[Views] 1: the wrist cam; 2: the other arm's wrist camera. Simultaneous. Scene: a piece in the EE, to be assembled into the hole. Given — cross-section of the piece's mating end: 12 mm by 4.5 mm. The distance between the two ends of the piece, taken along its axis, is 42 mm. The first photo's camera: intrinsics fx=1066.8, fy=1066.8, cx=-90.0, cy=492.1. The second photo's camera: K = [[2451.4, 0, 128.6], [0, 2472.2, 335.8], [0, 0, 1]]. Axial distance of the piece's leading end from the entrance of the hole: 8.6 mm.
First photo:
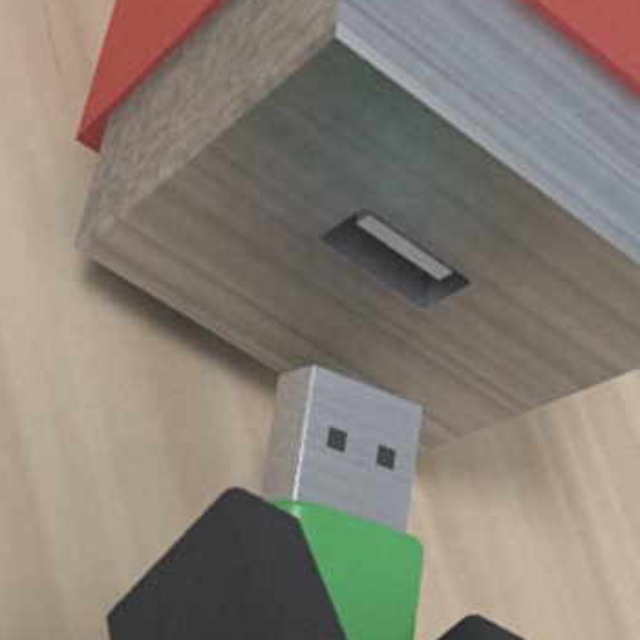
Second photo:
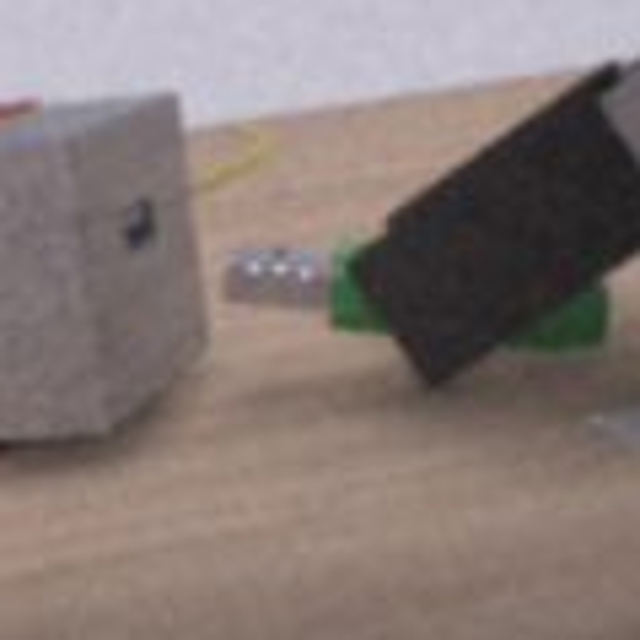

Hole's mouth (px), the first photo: (395, 260)
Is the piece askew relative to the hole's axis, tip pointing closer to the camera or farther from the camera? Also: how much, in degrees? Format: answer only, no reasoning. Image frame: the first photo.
16° closer
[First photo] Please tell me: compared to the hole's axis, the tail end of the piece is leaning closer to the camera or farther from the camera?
Farther
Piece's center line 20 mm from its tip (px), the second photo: (404, 289)
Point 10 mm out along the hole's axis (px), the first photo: (386, 355)
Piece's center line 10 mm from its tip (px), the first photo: (334, 500)
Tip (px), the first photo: (350, 389)
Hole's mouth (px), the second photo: (139, 225)
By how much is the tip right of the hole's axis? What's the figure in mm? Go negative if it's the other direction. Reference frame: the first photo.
-2.4
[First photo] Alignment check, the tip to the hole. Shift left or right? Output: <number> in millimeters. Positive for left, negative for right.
-2.4
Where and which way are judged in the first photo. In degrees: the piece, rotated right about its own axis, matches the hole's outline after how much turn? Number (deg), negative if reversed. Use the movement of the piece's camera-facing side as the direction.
2
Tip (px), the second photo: (226, 271)
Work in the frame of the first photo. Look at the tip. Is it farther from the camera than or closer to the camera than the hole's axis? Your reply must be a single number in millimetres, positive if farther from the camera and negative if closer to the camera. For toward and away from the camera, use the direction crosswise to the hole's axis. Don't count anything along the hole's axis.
6.7
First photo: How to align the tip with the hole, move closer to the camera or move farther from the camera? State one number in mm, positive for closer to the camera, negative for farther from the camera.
6.7
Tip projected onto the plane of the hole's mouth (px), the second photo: (153, 277)
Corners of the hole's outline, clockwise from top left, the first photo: (317, 238), (365, 206), (474, 282), (423, 309)
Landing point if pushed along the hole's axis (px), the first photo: (359, 311)
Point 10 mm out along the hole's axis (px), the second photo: (225, 217)
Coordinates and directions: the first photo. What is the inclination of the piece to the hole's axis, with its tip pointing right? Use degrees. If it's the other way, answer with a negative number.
2
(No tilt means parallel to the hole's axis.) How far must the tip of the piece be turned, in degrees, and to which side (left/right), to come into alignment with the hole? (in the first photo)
2 degrees, left
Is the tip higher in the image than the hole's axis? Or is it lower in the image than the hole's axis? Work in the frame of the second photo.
Lower
